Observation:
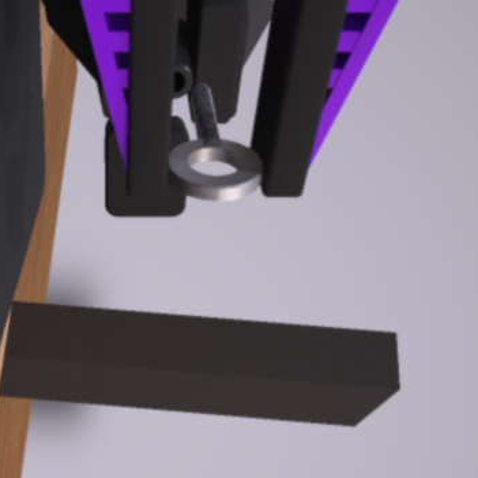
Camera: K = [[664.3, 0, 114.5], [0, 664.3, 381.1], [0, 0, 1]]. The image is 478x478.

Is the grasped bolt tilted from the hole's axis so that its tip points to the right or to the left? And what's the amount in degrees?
0°
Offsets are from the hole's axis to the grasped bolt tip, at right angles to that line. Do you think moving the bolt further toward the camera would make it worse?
Yes
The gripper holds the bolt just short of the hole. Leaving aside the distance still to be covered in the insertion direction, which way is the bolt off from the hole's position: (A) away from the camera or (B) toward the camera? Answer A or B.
B
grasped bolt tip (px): (200, 93)
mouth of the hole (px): (174, 82)
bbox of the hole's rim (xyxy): [163, 71, 185, 92]
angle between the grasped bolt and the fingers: 89°
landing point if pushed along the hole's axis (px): (195, 65)
